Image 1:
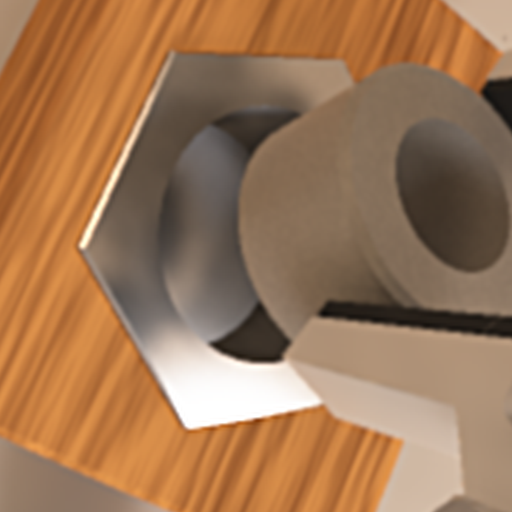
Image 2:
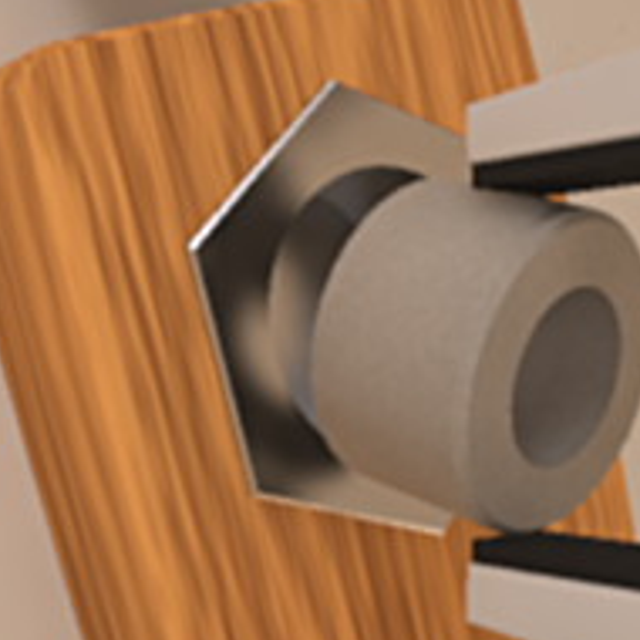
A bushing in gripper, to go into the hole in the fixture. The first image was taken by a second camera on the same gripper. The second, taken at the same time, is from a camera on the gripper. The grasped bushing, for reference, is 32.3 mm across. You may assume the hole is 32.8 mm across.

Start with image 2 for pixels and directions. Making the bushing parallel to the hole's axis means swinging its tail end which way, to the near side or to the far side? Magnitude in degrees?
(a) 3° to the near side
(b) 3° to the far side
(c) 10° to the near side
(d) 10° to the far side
c
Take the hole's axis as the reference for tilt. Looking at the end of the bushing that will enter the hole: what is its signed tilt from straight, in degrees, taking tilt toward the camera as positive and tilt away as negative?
10°
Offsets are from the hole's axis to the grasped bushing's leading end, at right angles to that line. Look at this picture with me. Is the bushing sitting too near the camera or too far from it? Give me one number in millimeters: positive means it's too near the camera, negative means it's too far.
+4 mm
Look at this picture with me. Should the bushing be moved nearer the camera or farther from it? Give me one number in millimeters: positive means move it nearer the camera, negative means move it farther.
-4 mm
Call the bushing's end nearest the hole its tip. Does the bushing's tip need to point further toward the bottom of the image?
Yes
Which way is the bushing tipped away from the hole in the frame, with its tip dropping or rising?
rising
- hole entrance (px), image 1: x=270, y=235
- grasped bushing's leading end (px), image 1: x=346, y=243
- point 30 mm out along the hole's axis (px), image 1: x=436, y=238
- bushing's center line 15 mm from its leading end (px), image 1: x=432, y=204
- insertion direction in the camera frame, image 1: [-0.51, 0.00, 0.86]
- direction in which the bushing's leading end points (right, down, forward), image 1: [-0.53, 0.30, 0.79]
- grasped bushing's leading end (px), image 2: x=422, y=331
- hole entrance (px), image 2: x=392, y=312
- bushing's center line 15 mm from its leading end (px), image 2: x=538, y=368
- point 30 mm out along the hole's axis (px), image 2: x=591, y=302
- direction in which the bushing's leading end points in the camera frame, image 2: [-0.64, -0.25, 0.73]
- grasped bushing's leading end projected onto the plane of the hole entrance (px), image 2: x=365, y=333
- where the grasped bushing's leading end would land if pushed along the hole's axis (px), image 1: x=298, y=242
